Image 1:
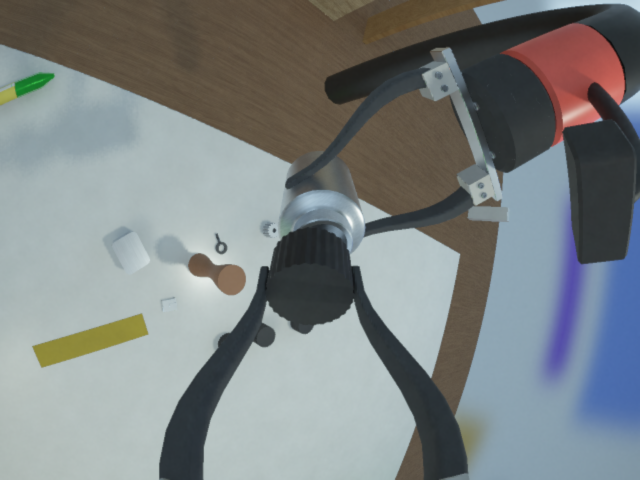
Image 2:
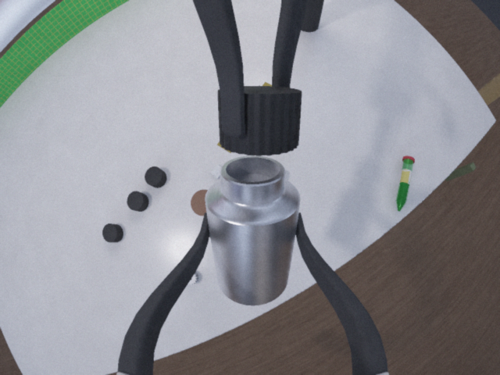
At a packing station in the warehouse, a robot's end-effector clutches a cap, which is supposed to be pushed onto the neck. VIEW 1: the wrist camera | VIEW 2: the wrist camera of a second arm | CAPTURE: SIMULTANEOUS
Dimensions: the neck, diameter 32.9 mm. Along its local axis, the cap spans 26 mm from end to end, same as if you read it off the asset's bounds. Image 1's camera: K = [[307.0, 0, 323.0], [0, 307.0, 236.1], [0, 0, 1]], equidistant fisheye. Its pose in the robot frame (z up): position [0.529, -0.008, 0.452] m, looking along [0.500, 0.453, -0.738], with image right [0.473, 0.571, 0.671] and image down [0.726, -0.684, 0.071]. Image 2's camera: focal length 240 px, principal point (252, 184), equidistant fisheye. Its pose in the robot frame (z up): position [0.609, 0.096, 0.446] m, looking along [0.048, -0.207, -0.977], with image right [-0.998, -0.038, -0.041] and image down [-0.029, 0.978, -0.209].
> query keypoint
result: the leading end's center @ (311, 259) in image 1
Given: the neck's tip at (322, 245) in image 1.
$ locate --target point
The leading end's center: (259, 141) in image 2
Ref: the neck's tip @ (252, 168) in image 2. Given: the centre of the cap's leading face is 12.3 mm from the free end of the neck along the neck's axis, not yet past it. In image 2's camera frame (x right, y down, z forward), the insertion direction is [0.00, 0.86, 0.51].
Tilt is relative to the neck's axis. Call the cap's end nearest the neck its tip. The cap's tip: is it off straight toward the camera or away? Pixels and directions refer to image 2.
Toward, by 2°.
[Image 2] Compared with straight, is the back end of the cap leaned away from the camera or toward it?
Away from the camera
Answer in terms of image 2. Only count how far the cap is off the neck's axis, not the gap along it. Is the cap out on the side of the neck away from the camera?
Yes
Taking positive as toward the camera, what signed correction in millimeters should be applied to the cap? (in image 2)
+5.3 mm
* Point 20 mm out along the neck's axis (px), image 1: (324, 269)
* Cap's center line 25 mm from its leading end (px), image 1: (309, 295)
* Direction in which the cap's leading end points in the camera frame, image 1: [0.00, -0.57, 0.82]
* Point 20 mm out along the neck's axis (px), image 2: (252, 130)
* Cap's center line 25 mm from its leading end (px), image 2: (259, 91)
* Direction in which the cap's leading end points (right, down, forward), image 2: [0.00, 0.88, 0.48]
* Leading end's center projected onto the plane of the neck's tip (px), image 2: (258, 163)
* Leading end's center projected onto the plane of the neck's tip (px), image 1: (311, 245)
